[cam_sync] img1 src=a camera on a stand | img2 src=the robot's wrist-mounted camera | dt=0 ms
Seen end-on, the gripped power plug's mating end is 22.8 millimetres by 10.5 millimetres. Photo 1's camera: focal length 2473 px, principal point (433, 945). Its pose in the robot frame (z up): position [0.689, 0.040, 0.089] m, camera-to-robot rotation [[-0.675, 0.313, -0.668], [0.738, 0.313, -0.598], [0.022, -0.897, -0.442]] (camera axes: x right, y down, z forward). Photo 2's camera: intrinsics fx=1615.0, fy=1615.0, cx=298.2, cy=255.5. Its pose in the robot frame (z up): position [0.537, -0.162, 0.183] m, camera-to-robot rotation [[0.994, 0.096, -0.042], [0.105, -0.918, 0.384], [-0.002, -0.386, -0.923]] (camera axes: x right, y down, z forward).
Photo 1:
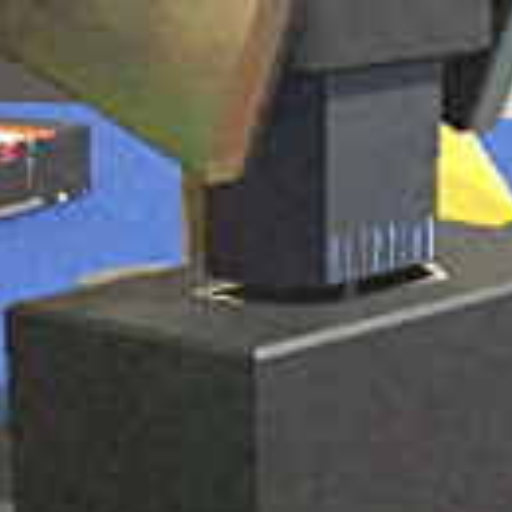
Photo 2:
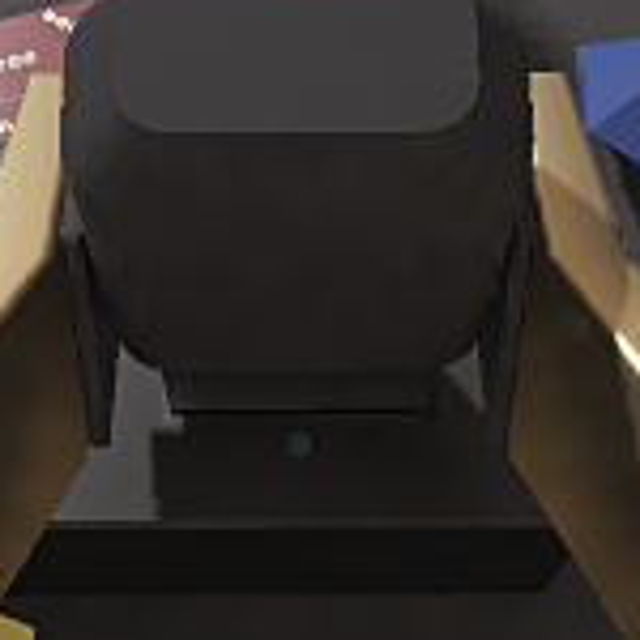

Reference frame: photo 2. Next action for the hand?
It's lined up and straight, so slide it straight in.

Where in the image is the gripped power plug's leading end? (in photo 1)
(335, 266)

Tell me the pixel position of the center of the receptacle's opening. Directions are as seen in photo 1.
(335, 281)

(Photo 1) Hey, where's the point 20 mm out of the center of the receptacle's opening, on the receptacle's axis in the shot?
(336, 40)

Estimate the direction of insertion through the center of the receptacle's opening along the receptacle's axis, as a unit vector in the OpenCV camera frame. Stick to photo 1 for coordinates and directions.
[-0.02, 0.90, 0.44]

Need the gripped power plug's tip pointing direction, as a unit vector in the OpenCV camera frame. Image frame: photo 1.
[-0.02, 0.90, 0.44]

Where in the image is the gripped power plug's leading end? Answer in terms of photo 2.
(299, 353)

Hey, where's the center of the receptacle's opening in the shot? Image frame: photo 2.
(299, 358)

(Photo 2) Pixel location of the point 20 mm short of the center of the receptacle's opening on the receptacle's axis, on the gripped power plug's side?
(298, 275)

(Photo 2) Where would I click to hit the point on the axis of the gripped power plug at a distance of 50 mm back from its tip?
(296, 82)

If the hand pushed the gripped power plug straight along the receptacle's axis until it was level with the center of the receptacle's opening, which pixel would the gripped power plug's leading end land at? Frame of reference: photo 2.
(299, 357)

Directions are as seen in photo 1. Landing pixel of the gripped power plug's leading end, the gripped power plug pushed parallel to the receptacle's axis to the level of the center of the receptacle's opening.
(335, 281)

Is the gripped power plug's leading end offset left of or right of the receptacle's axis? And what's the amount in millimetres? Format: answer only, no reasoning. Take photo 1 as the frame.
0.0 mm

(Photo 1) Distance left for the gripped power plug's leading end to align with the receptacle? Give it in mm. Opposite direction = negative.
0.0
